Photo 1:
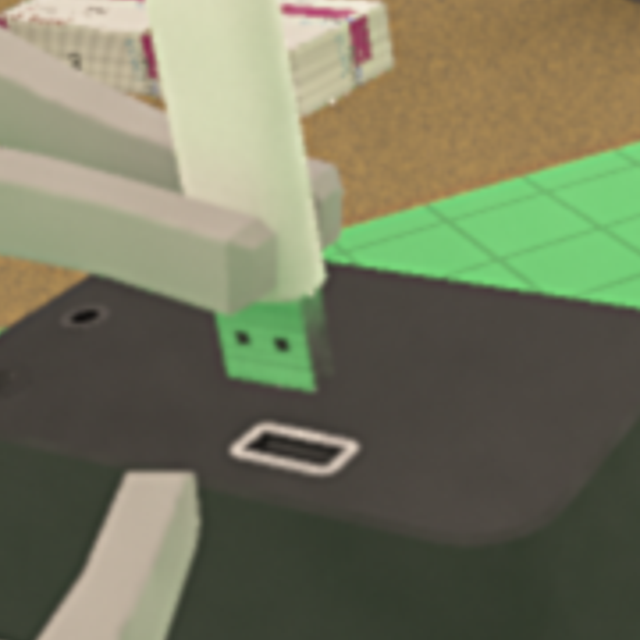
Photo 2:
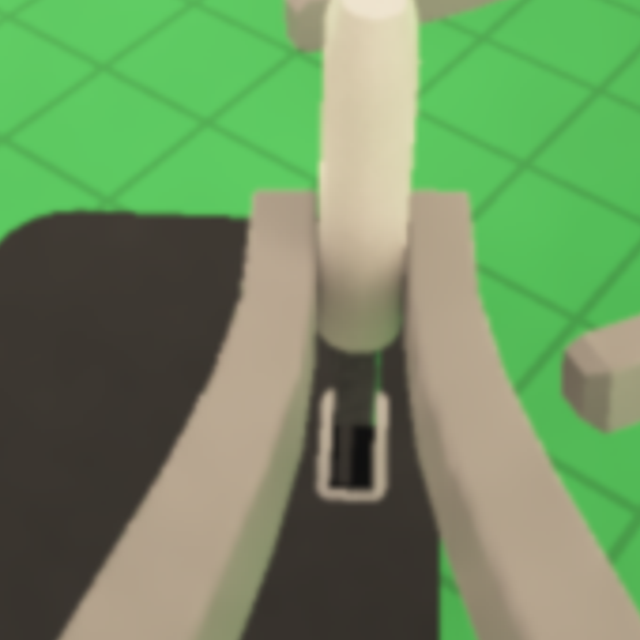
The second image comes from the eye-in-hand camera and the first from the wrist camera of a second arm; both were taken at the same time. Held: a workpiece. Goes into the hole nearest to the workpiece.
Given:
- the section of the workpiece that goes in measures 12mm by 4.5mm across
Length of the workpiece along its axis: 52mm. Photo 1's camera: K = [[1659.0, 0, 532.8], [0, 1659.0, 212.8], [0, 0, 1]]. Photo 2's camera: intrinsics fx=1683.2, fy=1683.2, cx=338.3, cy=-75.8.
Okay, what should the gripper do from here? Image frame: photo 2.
It's lined up and straight, so guide it straight in.
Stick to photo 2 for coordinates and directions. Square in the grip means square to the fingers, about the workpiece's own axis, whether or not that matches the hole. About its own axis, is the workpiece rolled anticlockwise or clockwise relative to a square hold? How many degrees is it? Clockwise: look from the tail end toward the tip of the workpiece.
0°
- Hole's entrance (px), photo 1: (294, 448)
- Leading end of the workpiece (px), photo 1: (281, 374)
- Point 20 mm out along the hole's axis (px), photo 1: (268, 297)
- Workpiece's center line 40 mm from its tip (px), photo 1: (220, 47)
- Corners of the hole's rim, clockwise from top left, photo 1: (240, 450), (264, 429), (349, 447), (326, 469)
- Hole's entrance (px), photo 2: (353, 443)
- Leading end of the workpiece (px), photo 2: (354, 381)
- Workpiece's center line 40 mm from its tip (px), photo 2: (369, 85)
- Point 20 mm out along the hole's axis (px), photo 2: (355, 314)
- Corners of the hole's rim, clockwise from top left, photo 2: (333, 397), (377, 399), (373, 491), (327, 489)
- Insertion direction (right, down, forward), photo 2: [-0.01, 0.83, 0.56]
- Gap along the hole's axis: 10.0 mm
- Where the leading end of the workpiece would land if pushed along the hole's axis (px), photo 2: (352, 443)
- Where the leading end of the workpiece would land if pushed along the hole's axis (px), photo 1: (294, 448)
